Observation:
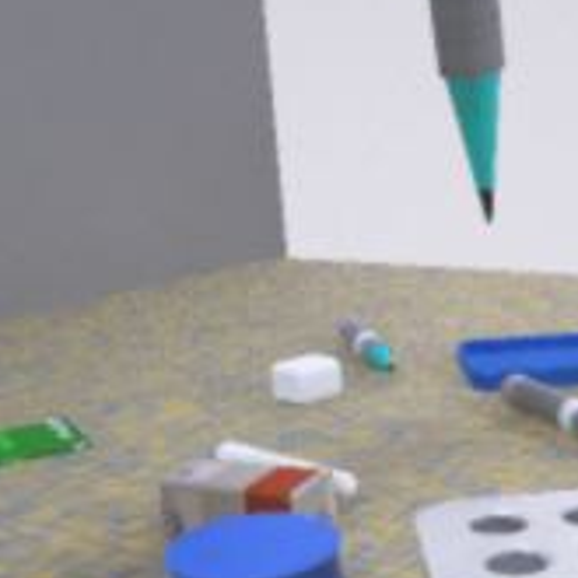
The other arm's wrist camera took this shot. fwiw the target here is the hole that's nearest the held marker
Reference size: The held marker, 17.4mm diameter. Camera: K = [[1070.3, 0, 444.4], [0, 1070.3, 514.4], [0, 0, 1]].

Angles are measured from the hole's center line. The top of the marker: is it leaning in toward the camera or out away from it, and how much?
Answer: In toward the camera, 16 degrees
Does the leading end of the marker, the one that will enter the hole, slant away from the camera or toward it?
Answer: away
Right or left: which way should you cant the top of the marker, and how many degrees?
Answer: Right, 5 degrees
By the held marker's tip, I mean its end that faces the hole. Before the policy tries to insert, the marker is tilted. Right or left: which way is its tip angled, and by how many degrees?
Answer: Right, 5 degrees
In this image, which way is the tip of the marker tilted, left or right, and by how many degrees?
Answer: Right, 5 degrees
